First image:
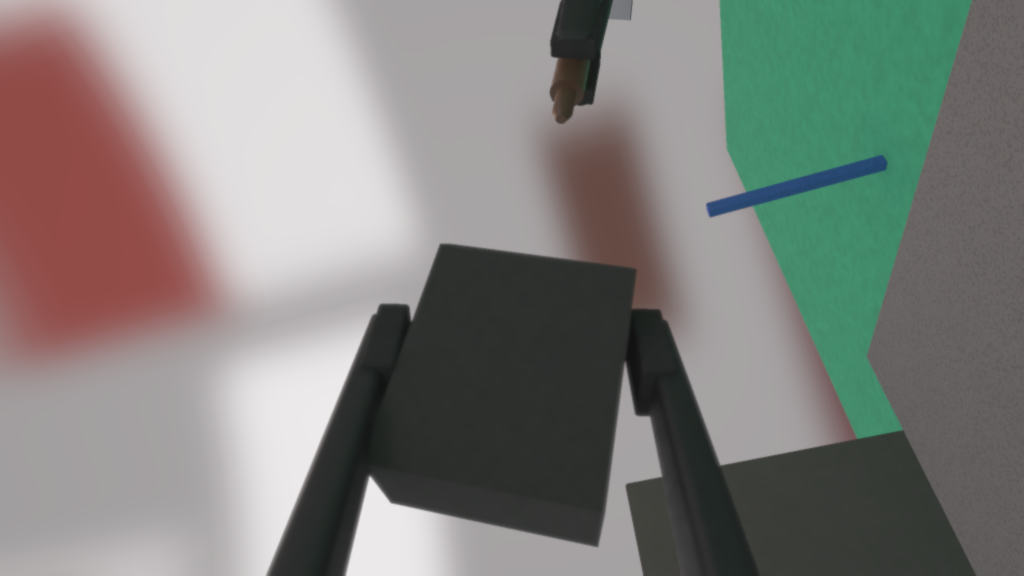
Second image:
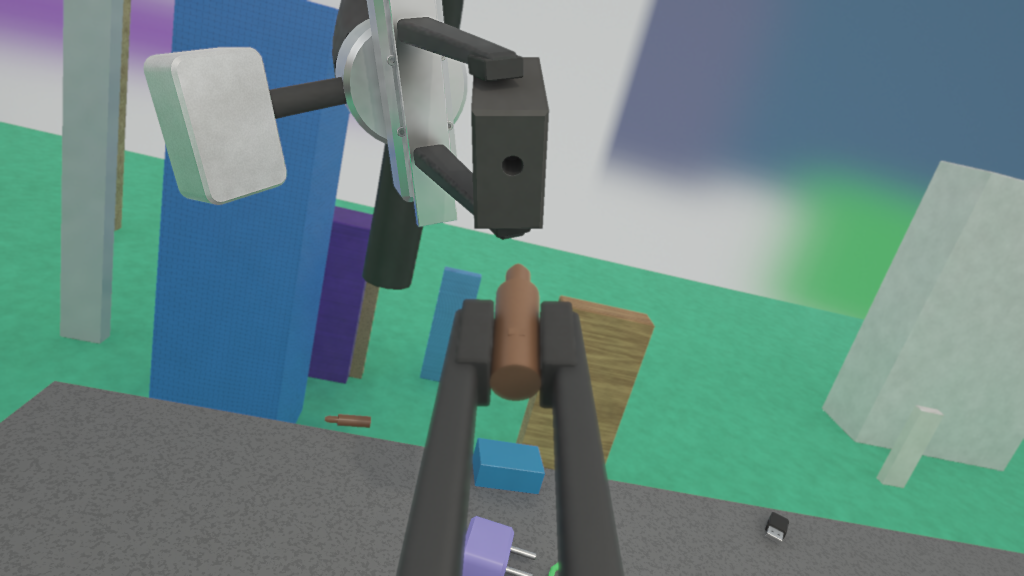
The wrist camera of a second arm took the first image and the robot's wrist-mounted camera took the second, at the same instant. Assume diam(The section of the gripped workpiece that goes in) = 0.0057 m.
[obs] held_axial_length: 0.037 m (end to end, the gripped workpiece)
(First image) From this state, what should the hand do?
Swing the gripped workpiece's tail end 2.5° to the far side, pivoting on its tip. Shift the gripped workpiece 1.4 mm right. Then guide it straight in.
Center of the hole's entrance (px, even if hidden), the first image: (524, 284)
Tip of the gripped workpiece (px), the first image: (560, 119)
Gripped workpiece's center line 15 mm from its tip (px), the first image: (568, 82)
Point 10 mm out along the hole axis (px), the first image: (533, 249)
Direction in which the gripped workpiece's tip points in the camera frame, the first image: [-0.19, 0.83, -0.52]
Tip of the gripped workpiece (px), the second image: (518, 268)
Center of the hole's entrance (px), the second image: (512, 166)
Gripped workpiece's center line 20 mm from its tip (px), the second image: (516, 324)
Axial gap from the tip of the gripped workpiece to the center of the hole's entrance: 54.8 mm
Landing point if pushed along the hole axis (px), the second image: (512, 161)
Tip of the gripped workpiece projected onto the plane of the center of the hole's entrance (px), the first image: (518, 282)
